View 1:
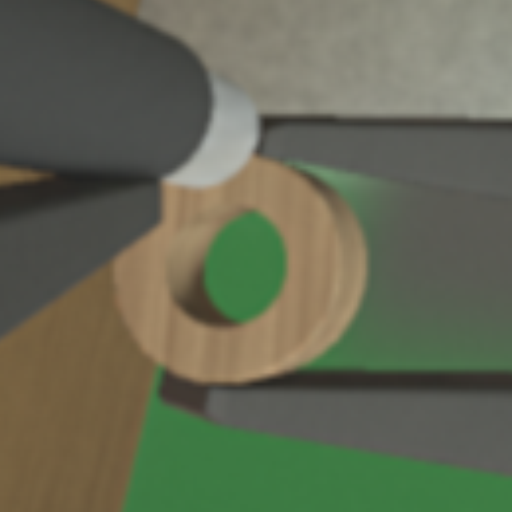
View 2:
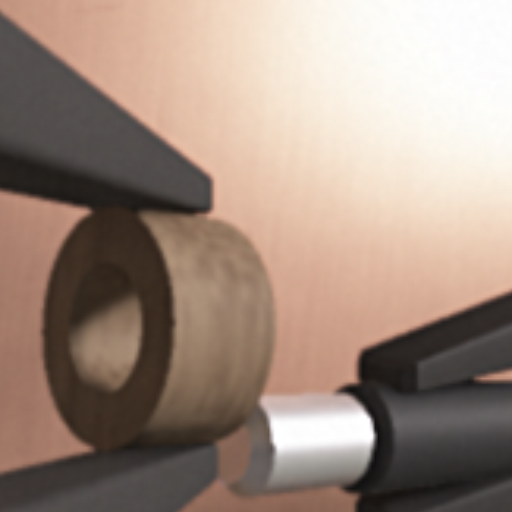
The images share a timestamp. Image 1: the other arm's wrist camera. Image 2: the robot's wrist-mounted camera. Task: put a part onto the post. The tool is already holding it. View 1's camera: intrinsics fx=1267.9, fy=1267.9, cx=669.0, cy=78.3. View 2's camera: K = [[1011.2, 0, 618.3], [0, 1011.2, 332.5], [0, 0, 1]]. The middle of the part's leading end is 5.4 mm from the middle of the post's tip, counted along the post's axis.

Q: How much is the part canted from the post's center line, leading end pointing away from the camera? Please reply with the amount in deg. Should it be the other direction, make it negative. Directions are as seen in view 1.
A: 0
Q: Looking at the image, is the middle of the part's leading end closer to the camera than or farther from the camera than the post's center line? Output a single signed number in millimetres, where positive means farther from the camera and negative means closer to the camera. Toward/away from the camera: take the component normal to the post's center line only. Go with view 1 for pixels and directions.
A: -3
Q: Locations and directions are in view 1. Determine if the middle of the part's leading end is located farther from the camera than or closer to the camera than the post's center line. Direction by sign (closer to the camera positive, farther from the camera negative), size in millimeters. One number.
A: 3
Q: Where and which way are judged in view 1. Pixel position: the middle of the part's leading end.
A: (226, 265)
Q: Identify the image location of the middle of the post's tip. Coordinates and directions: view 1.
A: (207, 131)
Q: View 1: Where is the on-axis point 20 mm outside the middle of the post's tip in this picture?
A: (267, 151)
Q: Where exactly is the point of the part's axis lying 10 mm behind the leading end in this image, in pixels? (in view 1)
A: (256, 267)
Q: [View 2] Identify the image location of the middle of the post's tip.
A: (229, 448)
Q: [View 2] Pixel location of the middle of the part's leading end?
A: (206, 330)
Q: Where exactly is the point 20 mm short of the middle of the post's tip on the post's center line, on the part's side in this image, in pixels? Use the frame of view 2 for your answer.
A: (51, 462)
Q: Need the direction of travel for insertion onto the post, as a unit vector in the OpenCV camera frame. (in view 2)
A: [0.56, 0.03, 0.83]
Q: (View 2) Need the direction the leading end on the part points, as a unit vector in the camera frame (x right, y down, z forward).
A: [0.56, 0.02, 0.83]
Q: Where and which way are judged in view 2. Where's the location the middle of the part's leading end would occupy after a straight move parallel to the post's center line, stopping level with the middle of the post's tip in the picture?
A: (249, 331)
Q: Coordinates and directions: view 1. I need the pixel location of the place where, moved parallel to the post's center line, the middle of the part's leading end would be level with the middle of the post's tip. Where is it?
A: (208, 265)
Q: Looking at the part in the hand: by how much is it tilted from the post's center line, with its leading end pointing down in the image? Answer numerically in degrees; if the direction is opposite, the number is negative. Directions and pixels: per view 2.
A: 0
